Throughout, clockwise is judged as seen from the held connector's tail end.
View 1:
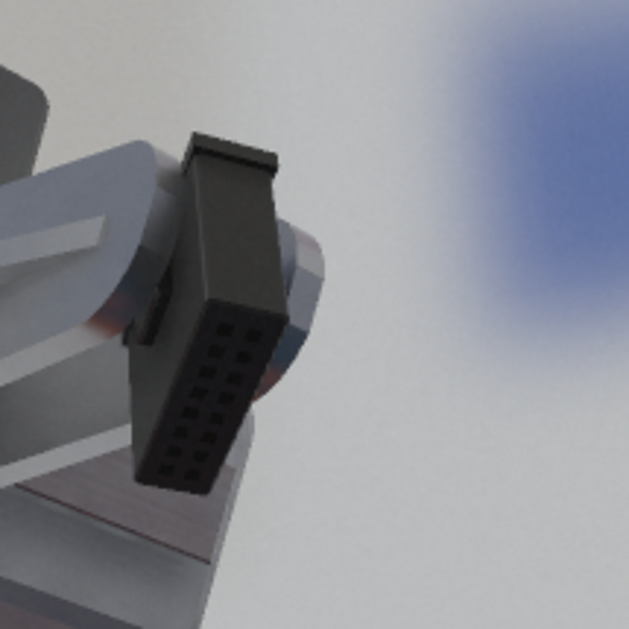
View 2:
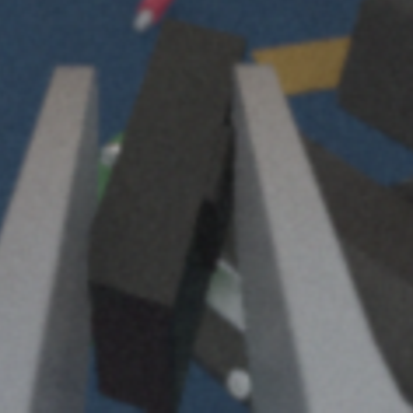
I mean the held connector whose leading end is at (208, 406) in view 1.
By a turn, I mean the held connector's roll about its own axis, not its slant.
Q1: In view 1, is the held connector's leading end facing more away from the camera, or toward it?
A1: Toward
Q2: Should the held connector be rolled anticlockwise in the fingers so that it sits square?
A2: Yes
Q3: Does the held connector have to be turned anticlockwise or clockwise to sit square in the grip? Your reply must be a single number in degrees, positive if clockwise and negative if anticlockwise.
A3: -18
